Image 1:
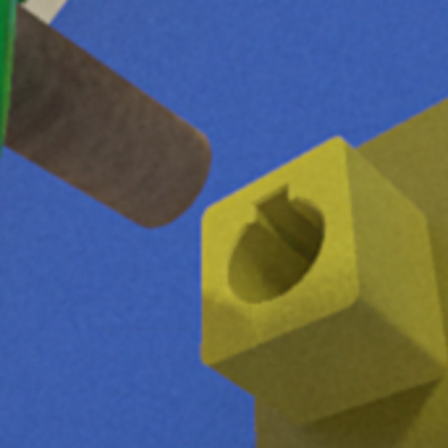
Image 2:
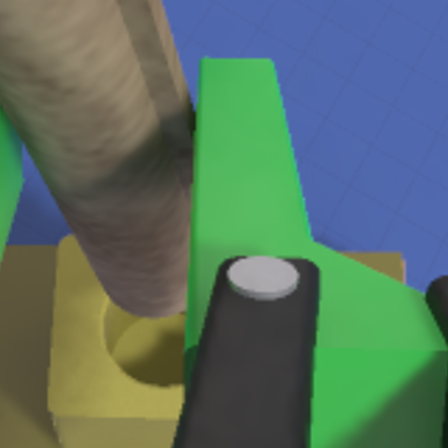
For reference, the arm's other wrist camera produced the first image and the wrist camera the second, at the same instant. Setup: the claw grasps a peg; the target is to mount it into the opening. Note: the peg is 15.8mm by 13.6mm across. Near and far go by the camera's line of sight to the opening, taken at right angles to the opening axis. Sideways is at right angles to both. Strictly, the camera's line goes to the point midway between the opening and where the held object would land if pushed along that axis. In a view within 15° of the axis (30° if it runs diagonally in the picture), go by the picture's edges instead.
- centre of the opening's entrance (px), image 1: (271, 250)
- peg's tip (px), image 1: (167, 178)
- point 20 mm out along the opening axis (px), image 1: (172, 172)
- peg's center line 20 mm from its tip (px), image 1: (51, 102)
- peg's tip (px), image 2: (156, 261)
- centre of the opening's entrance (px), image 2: (164, 324)
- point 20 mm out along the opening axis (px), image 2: (160, 267)
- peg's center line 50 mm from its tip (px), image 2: (64, 52)
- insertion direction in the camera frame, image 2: [0.01, 0.49, 0.87]
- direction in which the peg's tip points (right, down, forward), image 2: [0.14, 0.48, 0.86]
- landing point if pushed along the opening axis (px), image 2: (160, 318)
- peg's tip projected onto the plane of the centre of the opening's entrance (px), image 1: (267, 255)
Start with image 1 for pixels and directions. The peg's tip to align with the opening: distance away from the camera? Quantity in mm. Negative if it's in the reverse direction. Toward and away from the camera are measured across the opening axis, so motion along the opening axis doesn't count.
0.0
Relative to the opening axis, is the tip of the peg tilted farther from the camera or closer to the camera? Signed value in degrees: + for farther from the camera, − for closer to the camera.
6
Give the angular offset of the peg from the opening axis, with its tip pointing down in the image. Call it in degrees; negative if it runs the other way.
-4
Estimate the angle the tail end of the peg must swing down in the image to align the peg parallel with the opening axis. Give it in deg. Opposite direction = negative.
-4
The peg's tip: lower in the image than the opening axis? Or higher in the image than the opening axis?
lower
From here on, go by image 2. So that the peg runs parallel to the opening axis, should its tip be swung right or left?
left
